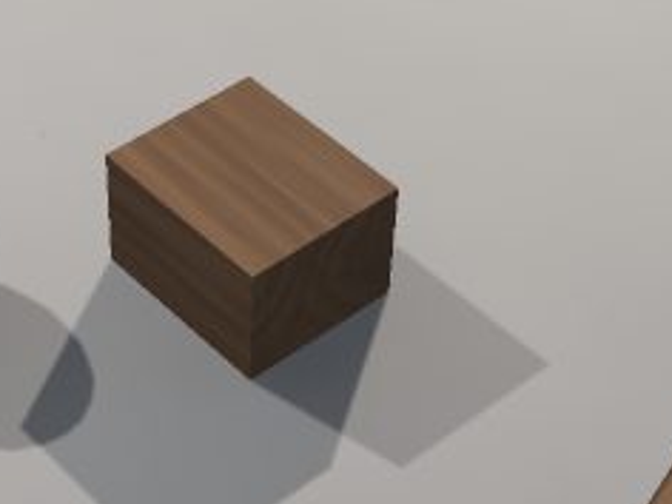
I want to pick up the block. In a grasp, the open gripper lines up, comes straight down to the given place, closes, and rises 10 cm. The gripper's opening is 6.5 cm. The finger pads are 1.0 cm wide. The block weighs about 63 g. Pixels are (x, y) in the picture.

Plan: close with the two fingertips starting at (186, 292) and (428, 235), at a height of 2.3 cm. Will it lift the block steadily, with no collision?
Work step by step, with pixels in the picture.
Way in: clear.
The fingers overlap it by 1.5 cm from their tips.
They meet a corner or a slope.
That's too steep for friction to hold.
Answer: No
